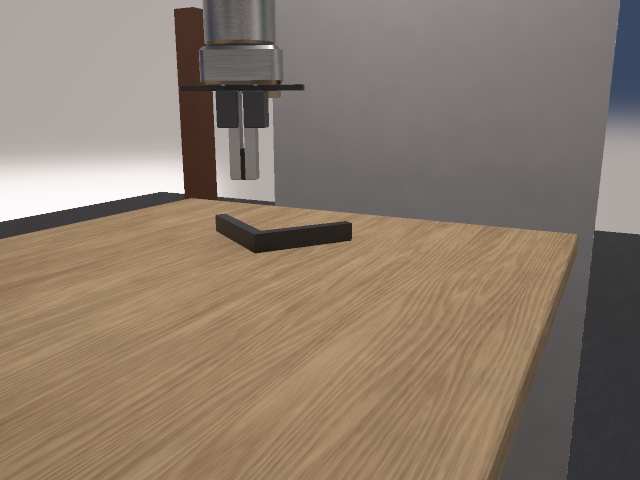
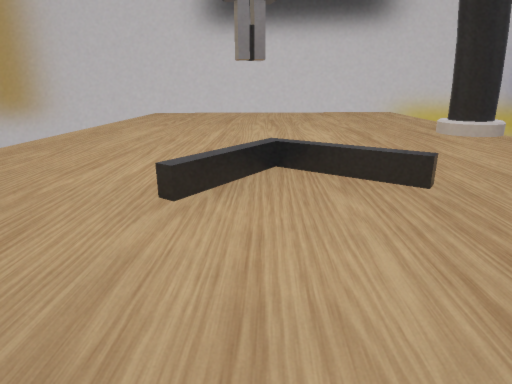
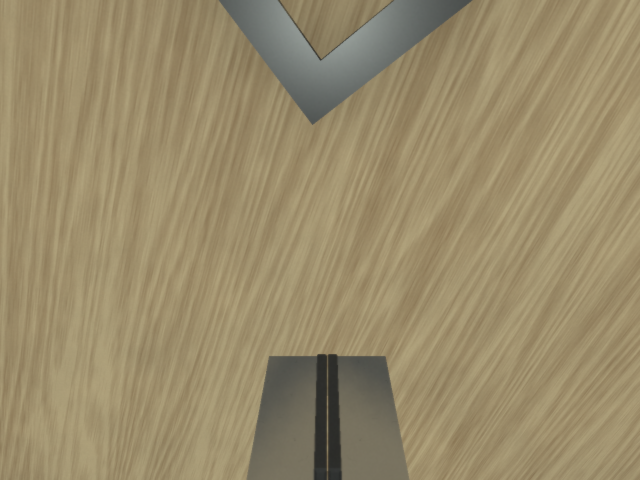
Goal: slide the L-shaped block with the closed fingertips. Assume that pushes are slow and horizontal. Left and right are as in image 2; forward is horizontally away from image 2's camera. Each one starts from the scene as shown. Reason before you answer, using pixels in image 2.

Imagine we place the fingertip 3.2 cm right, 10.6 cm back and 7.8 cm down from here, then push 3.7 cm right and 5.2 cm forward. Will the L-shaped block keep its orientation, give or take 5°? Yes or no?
Center of mass: (288, 161)
Path: (288, 155) to (323, 144)
Looking along the push, its line passes 0.1 cm right of the center of mass.
That leaves almost no lever to turn it.
Answer: Yes

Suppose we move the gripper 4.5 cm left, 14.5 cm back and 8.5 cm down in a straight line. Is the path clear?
Path of the gripper's tip: (250, 60) to (183, 177)
Height above the table: 9.6 cm to 1.0 cm
After 14.8 cm, a finger hits the L-shaped block at (198, 155).
Answer: No
